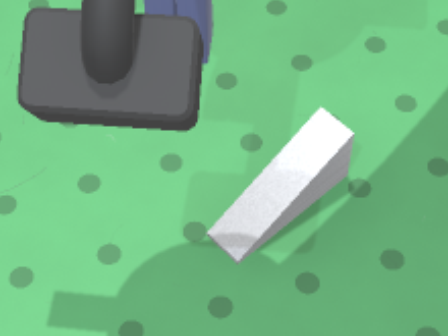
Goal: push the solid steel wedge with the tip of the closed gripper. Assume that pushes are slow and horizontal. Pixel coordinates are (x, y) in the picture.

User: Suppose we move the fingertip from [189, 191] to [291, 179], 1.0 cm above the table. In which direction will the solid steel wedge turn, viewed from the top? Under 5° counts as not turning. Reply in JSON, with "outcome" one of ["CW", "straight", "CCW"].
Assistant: {"outcome": "CCW"}
